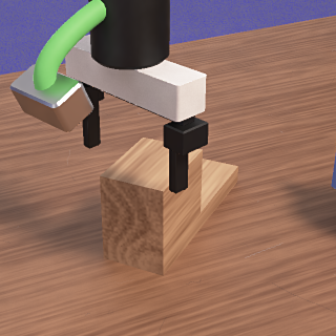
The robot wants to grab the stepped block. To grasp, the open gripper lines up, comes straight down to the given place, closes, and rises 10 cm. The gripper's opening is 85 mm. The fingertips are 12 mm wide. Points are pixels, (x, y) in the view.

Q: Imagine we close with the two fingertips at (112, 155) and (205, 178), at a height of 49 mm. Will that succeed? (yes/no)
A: yes
